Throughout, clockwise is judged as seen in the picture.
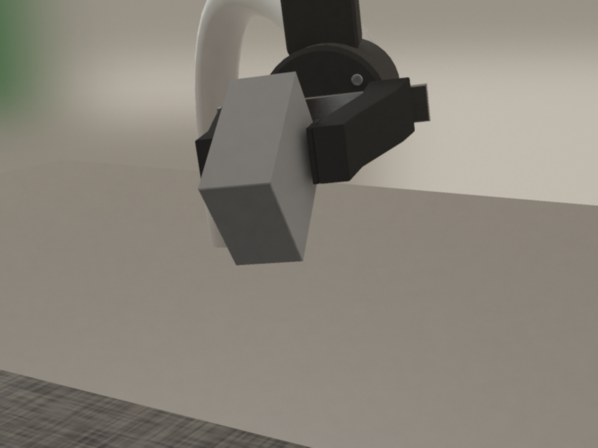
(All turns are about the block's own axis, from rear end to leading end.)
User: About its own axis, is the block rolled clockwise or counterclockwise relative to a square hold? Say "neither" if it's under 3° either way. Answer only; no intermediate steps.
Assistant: counterclockwise
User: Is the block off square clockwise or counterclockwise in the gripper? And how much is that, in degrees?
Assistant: counterclockwise, 4°
